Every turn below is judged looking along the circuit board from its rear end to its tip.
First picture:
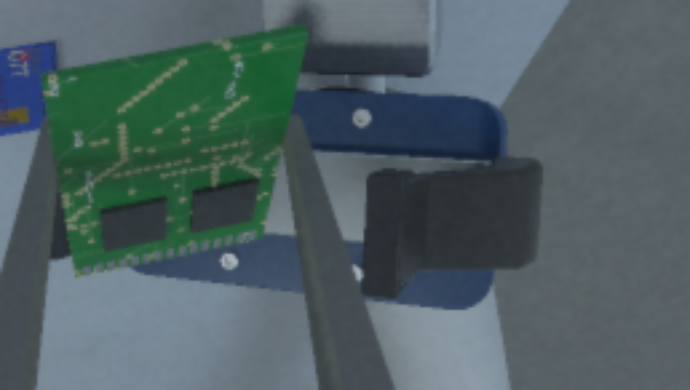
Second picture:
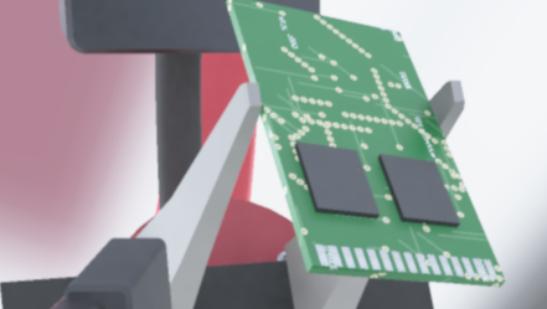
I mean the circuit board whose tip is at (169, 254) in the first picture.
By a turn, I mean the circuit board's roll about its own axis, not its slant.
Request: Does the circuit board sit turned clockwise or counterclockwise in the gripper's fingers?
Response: Counterclockwise
